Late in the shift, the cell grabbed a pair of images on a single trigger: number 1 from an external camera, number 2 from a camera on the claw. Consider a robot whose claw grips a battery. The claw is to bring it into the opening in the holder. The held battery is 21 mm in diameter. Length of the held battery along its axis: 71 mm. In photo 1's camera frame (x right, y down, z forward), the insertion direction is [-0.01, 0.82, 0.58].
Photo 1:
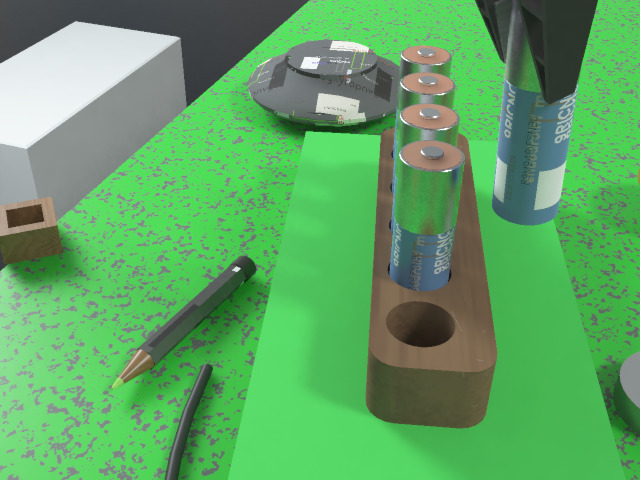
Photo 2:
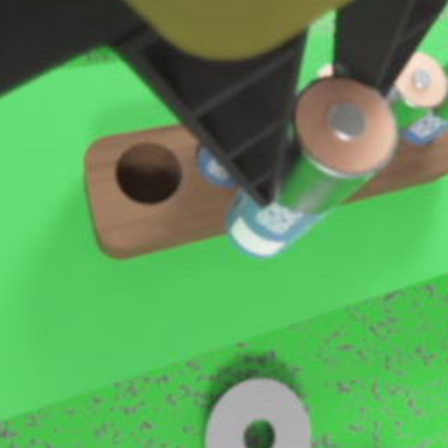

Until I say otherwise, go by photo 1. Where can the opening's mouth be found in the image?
(420, 323)

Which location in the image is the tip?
(524, 207)

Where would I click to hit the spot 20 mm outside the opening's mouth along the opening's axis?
(426, 275)

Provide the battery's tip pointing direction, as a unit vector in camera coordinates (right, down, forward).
[0.05, 0.80, 0.60]

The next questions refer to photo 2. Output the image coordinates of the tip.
(259, 223)

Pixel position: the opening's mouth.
(149, 173)

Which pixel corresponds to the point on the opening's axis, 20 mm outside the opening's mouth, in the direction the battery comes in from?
(155, 154)

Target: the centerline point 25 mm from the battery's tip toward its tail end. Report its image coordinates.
(281, 197)

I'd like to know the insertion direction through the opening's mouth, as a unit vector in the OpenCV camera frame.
[-0.30, 0.34, 0.89]

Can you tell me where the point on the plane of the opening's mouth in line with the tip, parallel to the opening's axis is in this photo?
(234, 243)

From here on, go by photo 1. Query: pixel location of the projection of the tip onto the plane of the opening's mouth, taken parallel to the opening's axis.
(509, 286)

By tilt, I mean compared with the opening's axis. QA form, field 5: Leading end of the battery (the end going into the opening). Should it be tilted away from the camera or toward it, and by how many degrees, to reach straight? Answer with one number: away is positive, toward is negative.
-2°

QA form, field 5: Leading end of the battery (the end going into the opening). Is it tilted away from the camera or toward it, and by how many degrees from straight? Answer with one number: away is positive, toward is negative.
2°

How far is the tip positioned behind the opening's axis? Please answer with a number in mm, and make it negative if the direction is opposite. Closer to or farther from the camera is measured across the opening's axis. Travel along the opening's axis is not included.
27.2

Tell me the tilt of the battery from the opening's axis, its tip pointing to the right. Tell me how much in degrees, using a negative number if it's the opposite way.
3

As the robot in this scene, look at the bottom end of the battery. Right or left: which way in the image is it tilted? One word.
right

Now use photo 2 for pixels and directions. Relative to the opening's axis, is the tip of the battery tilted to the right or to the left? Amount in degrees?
3° right

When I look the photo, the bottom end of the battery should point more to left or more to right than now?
left

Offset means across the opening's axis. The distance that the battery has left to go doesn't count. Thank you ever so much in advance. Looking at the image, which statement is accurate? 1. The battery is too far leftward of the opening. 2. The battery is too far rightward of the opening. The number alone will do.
2

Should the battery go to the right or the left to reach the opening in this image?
The left

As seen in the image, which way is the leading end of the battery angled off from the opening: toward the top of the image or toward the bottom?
bottom
